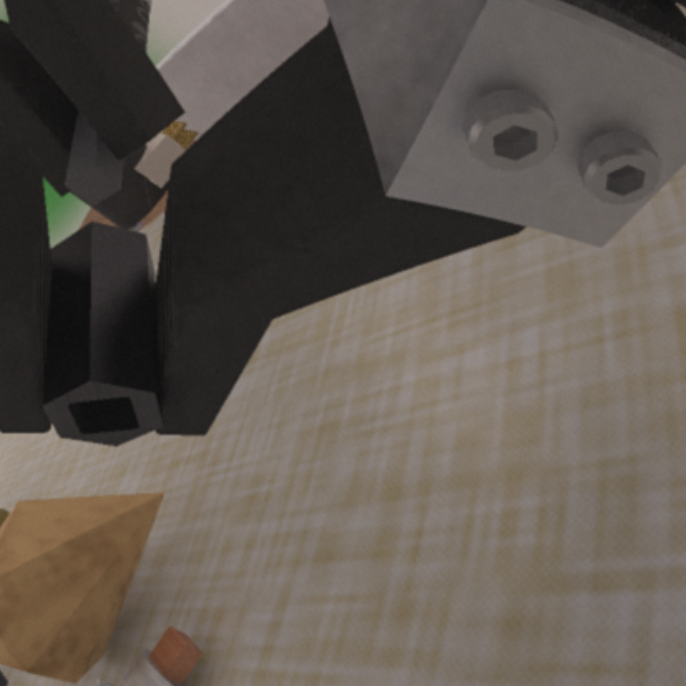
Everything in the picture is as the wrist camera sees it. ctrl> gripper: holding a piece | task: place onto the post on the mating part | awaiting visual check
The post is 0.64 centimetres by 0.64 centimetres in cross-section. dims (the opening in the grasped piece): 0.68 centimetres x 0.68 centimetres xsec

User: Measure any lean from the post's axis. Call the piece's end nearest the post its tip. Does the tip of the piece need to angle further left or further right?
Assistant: Further right

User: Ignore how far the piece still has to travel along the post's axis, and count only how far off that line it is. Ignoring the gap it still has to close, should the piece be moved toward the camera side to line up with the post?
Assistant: No

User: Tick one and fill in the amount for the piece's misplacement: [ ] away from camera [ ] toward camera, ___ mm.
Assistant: Toward camera, 8.6 mm

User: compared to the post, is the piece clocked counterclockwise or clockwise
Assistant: clockwise

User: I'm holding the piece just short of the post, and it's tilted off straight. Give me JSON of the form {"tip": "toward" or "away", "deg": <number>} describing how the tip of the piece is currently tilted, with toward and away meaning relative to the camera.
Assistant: {"tip": "away", "deg": 5}

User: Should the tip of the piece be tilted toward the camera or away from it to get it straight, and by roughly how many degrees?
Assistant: Toward the camera, 5°

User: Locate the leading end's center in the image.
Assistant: (103, 257)

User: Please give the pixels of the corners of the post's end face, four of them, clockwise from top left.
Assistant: (63, 185), (92, 165), (122, 188), (92, 206)

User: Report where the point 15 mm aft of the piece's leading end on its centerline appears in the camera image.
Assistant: (104, 348)

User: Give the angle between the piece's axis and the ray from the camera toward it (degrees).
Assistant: 45

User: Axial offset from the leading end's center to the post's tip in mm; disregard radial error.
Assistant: 22.2 mm

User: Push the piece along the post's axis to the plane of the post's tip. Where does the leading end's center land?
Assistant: (116, 148)

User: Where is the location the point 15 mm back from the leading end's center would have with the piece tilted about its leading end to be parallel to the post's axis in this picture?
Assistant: (93, 354)
